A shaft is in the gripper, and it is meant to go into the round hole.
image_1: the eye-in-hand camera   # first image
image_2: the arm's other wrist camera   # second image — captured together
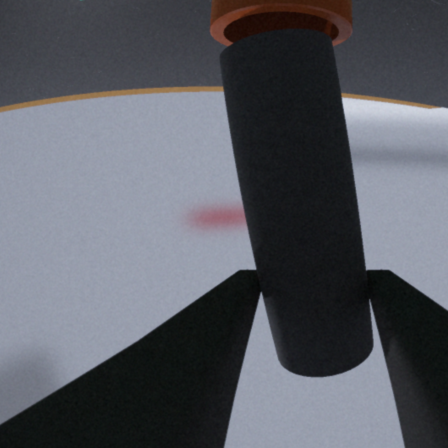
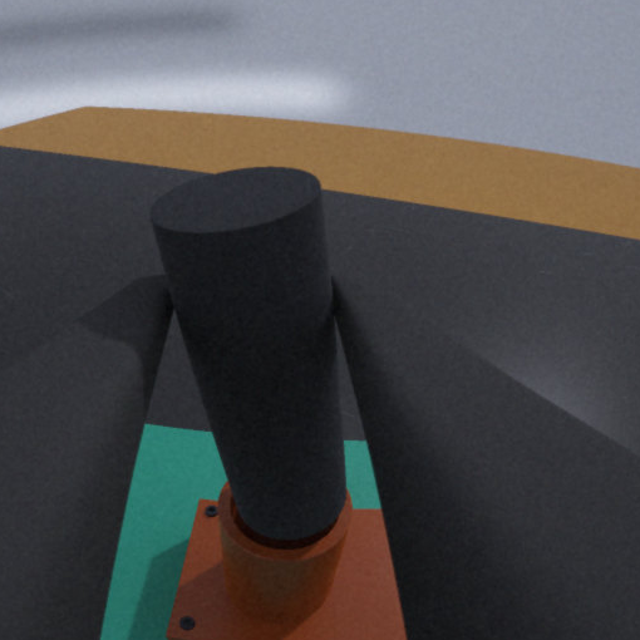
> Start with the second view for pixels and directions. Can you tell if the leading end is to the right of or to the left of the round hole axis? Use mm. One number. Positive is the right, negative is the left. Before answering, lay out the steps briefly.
Leading end at (291, 493), round hole at (285, 504)
Gap along the axis ≈ 4.3 mm
Pushed straight in, it lands at (290, 503)
Its miss has a component of 4.9 px to the right
Scale that way ≈ 4.02 px/mm
Offset = 4.9 / 4.02 = 1.2 mm
Answer: 1.2

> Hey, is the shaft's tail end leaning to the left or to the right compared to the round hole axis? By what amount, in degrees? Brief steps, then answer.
Leading end at (291, 493)
50 mm back along its center line: (261, 338)
If it were straight, that would be at (304, 333)
The difference has a component of 42.5 px to the left
At about 5.53 px/mm, that's 42.5 / 5.53 = 7.7 mm
Its tail end leans asin(7.7 / 50) = 9° that way, so its leading end points to the right
Answer: left, 9°

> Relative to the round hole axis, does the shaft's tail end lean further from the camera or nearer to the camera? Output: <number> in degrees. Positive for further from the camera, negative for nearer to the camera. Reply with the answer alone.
-2

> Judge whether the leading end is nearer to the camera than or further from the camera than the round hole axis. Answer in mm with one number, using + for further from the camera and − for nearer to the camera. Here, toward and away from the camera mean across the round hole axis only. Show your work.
The second view: leading end at (291, 493), round hole at (285, 504)
The first view: leading end at (275, 50), round hole at (281, 33)
Let g be the gap along the axis, d the offset away from the second view's camera, and s the offset to the right in the second view
s ≈ 1.2 mm
In the second view it looks 2.8 mm out along the axis: 0.56 g + 0.83 d - 0.01 s = 2.8
In the first view it looks 4.2 mm out along the axis: 0.94 g + 0.35 d - 0.01 s = 4.2
Solving: g = 4.3 mm, d = 0.5 mm
Answer: 0.5
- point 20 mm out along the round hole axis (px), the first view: (280, 113)
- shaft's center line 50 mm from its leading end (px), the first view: (308, 253)
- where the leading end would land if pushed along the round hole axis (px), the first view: (276, 34)

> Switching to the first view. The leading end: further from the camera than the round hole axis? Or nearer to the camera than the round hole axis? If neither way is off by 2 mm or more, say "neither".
neither

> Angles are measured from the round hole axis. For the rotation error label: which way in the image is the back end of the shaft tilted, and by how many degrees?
Right, 9°
